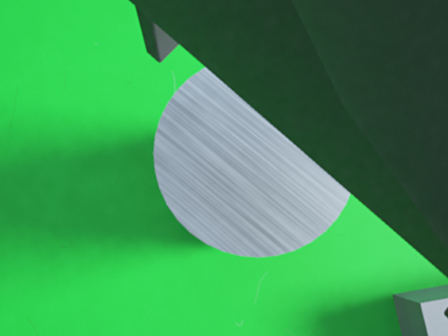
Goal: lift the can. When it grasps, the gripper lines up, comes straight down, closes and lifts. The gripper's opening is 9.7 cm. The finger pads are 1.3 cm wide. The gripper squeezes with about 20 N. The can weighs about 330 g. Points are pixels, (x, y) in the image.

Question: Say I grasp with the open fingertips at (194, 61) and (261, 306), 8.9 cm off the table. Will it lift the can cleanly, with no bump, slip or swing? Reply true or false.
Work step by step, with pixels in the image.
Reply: Way in: clear.
The fingers overlap it by 3.3 cm from their tips.
Width at the pads: 6.5 cm
Once gripped, the pads press on it head-on.
Weight: about 330 g
Center of mass: (238, 172), 0.9 cm horizontally from the middle of where it's gripped
The pads can hold that.
Answer: true
